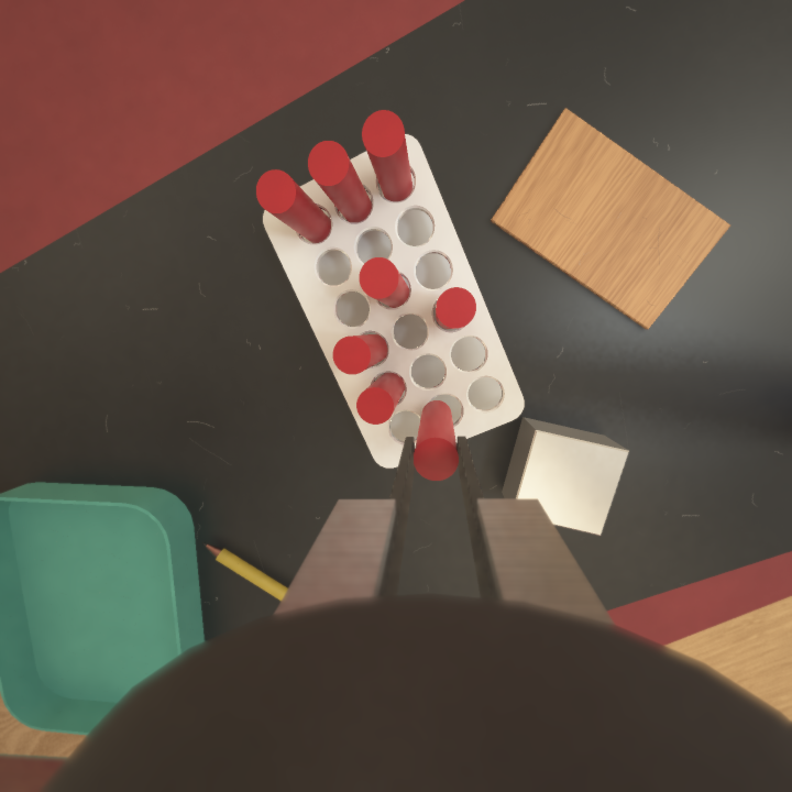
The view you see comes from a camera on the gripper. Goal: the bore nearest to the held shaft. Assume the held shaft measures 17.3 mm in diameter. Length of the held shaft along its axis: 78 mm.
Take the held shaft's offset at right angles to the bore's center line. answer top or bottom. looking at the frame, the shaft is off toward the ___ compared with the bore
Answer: bottom
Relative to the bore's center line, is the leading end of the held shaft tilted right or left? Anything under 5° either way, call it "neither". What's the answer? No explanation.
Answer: neither
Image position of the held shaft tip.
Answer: [436, 414]
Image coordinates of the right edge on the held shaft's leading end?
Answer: [451, 415]
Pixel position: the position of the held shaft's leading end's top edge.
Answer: [436, 400]
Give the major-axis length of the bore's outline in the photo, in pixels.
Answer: 34 px
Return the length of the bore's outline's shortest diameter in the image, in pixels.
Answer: 33 px
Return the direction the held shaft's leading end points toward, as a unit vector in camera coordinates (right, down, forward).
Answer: [0.09, -0.17, 0.98]
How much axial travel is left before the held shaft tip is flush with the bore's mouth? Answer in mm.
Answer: Hard to tell from nearly end-on: roughly 0 to 9 mm. A side view would help.
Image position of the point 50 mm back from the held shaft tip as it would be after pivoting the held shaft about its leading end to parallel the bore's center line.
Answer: [437, 438]
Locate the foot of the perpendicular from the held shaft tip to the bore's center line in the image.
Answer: [445, 411]
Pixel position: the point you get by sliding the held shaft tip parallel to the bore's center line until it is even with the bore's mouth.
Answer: [436, 414]
